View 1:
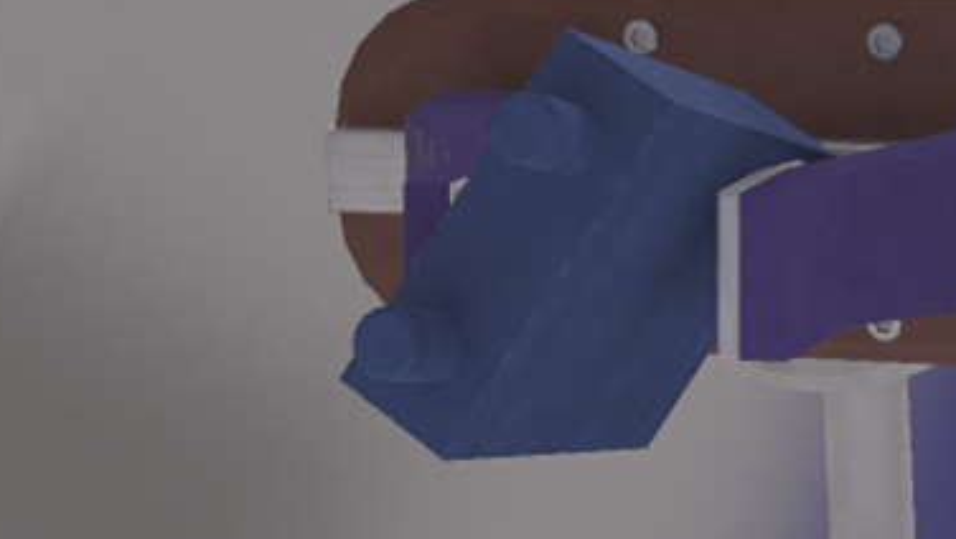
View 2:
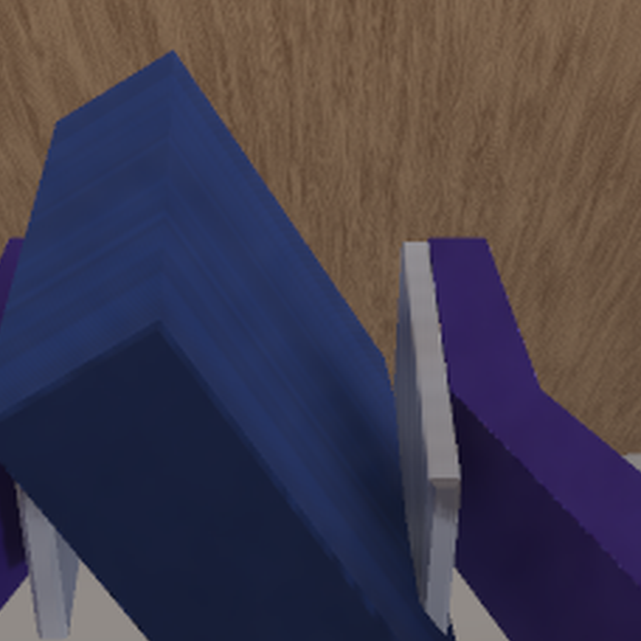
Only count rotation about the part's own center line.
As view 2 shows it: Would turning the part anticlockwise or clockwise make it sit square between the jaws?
Clockwise

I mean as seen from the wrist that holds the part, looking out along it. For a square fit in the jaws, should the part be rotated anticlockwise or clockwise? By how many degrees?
32° clockwise
